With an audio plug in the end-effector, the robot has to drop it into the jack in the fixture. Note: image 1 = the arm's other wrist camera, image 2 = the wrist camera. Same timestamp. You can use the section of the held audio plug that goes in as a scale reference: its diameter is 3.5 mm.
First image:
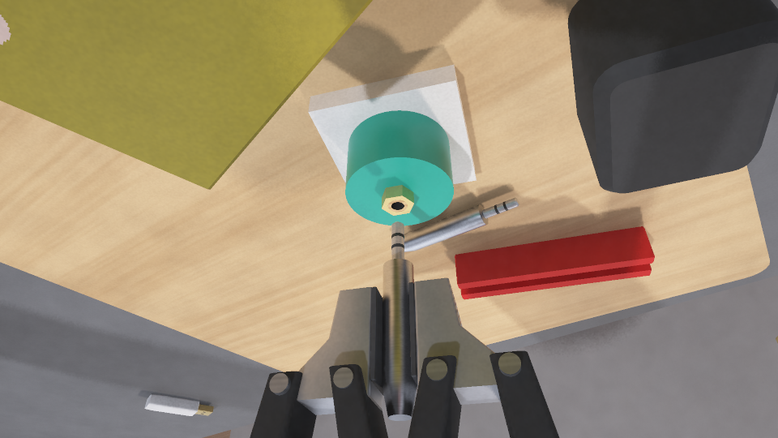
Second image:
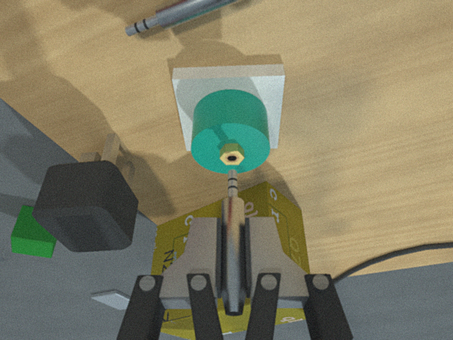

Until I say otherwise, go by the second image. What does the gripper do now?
It's lined up and straight, so guide it straight in.
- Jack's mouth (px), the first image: (397, 205)
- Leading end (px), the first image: (397, 224)
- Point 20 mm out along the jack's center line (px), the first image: (398, 265)
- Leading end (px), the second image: (232, 171)
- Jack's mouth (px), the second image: (232, 158)
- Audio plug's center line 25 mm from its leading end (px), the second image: (233, 230)
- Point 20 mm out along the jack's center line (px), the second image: (232, 201)
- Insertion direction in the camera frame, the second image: [0.00, -0.80, 0.59]
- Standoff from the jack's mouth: 6.4 mm
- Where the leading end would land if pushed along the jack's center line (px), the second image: (232, 158)
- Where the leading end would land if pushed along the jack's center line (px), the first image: (397, 206)
